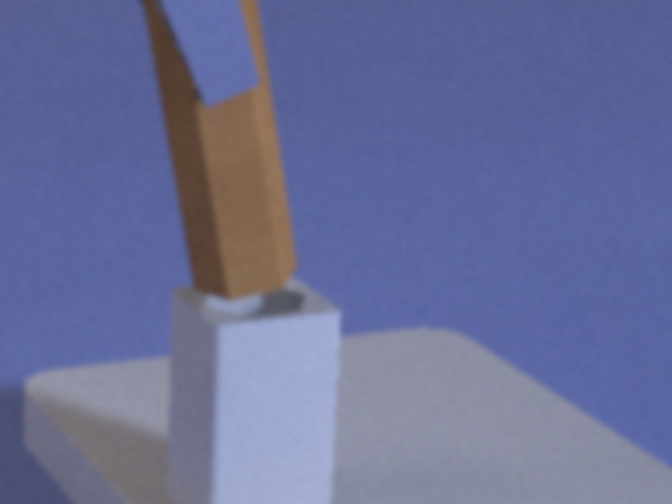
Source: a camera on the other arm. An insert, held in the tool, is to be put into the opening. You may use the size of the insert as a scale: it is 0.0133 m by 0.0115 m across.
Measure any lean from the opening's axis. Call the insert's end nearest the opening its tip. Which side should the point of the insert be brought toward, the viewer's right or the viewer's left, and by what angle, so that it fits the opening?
The viewer's left, 10.5°
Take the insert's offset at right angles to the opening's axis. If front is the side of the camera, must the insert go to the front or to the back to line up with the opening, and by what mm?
To the back, 5.4 mm.
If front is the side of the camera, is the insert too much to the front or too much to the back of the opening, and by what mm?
Too much to the front, 5.4 mm.
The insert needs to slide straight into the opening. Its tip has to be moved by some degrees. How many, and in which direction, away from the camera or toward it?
5.9 degrees, toward the camera.
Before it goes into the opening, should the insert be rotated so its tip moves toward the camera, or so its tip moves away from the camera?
It should be rotated so its tip moves toward the camera.
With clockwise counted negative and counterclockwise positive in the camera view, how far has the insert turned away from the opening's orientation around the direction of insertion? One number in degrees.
-11.1°
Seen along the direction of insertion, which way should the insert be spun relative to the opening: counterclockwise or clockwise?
It should be spun counterclockwise.
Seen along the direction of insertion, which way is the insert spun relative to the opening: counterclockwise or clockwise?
It's spun clockwise.
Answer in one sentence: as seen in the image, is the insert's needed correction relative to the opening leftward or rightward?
Its needed correction is rightward.
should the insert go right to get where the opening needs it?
yes
